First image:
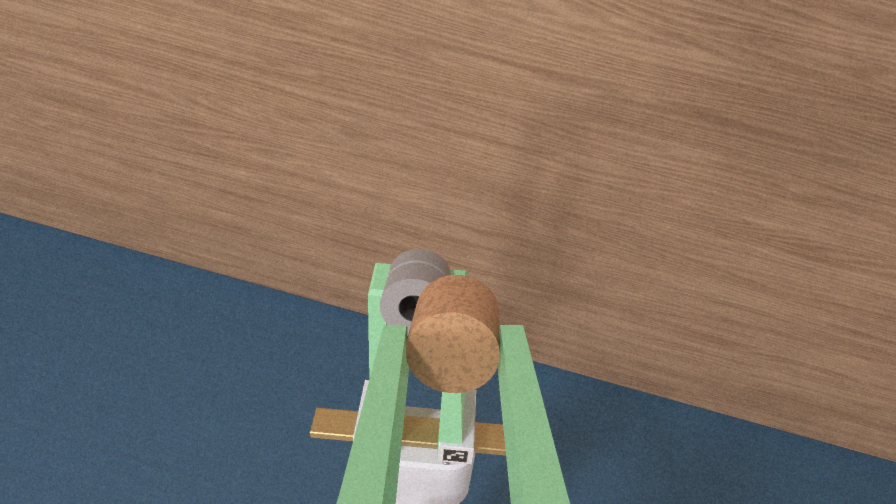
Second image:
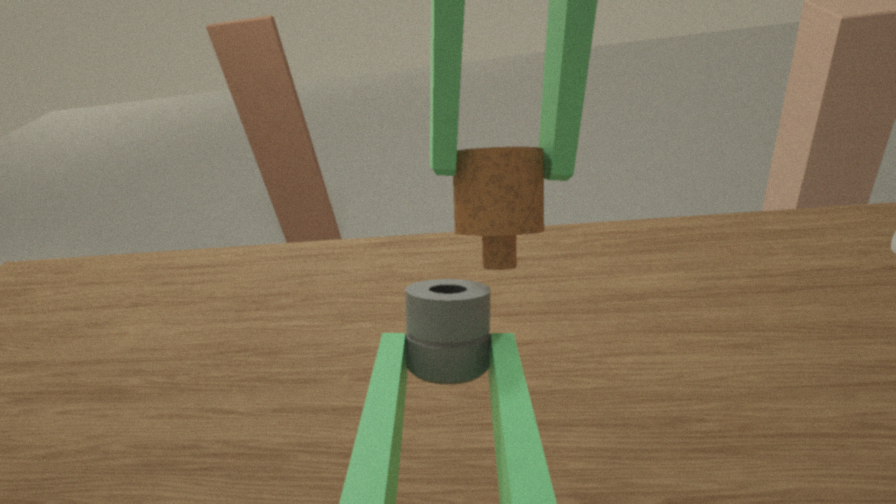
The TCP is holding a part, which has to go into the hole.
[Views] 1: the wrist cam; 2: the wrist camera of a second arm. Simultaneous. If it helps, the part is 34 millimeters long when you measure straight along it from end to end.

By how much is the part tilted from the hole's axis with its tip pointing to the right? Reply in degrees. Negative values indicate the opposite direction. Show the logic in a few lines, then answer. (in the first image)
Tip at [459, 296]
30 mm back along its center line: [453, 346]
If it were straight, that would be at [455, 353]
The difference has a component of 3.6 px to the left
At about 3.54 px/mm, that's 3.6 / 3.54 = 1.0 mm
Its back end leans asin(1.0 / 30) = 2° that way, so its tip points to the right
Answer: 2
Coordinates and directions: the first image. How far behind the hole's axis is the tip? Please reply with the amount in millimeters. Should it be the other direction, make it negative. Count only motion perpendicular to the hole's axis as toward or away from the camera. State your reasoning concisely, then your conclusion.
The first image: tip at [459, 296], hole at [414, 308]
The second image: tip at [499, 267], hole at [447, 288]
Let g be the gap along the axis, d the offset away from the first image's camera, and s the offset to the right in the first image
s ≈ 14.8 mm
In the first image it looks -6.7 mm out along the axis: 0.56 g + 0.83 d - 0.06 s = -6.7
In the second image it looks 6.3 mm out along the axis: 0.97 g - 0.25 d - 0.01 s = 6.3
Solving: g = 4.1 mm, d = -9.8 mm
Answer: -9.8
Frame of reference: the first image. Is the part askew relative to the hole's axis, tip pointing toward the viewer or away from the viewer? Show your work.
Tip at [459, 296]
30 mm back along its center line: [453, 346]
If it were straight, that would be at [455, 353]
The difference has a component of 6.3 px toward the viewer
At about 2.86 px/mm, that's 6.3 / 2.86 = 2.2 mm
Its back end leans asin(2.2 / 30) = 4° that way, so its tip points away from the viewer
Answer: Away
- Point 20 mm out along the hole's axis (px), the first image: [406, 343]
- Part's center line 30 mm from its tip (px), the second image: [497, 164]
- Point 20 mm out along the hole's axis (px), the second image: [447, 217]
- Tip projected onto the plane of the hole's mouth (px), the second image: [499, 281]
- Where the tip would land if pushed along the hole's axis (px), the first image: [460, 290]
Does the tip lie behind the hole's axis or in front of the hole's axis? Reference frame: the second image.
Behind
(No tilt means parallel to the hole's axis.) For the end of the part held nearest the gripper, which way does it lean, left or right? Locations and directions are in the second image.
left
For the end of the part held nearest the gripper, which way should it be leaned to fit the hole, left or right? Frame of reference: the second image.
right
